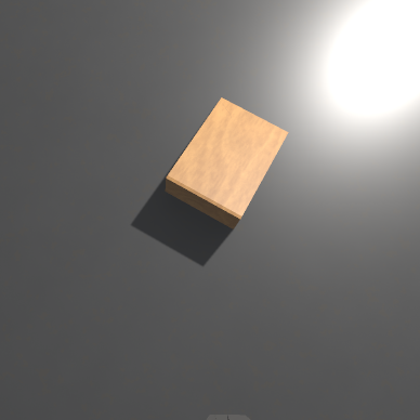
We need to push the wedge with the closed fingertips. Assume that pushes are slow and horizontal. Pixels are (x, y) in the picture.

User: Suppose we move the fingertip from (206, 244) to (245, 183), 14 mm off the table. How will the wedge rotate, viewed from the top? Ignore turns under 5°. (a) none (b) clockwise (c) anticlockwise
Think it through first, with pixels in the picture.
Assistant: In the picture, it goes mostly up.
The center of mass is at (221, 170).
The push's line passes right of the center of mass.
Pushing up, right of the center of mass, turns it counterclockwise.
Answer: c
